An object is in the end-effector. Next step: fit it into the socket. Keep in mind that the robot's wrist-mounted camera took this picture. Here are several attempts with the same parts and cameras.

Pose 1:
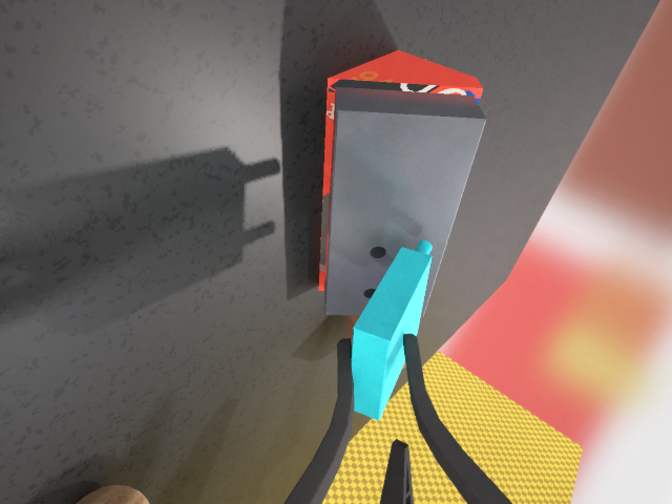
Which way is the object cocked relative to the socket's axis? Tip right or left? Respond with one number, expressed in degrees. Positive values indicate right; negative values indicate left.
+25

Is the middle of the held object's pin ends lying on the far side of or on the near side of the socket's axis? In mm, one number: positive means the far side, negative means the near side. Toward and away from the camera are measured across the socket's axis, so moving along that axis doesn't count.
-3.4

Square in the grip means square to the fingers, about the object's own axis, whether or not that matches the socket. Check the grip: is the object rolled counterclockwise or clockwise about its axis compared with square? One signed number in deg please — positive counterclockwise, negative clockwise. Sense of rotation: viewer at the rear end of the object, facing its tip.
-8

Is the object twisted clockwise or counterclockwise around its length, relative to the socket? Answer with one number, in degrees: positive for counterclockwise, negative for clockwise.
+4

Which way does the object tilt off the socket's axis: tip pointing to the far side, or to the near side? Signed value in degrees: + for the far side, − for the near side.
+13

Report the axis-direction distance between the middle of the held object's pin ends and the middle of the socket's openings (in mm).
5.0

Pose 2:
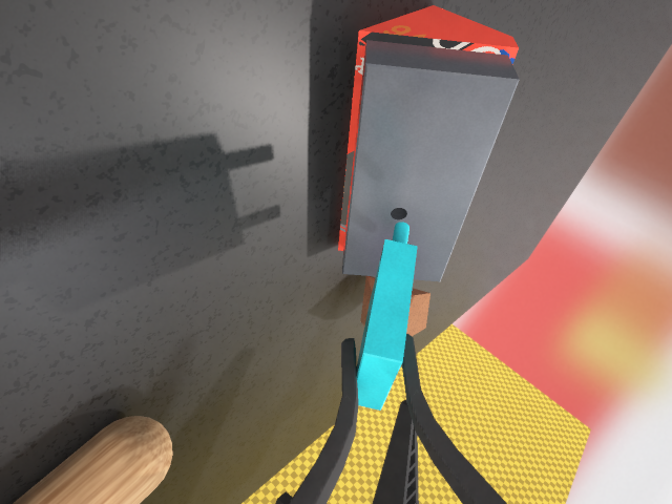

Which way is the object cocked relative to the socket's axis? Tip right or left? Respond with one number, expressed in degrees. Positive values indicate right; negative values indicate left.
+9

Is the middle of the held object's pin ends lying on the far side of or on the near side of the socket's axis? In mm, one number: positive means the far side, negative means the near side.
-6.0

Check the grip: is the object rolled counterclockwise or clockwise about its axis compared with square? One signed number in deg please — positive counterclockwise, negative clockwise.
-11

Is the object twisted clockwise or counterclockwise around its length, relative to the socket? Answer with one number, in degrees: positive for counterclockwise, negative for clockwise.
-1

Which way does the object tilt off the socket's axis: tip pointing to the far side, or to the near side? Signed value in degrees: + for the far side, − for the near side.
-1

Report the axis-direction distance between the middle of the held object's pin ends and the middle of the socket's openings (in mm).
11.8
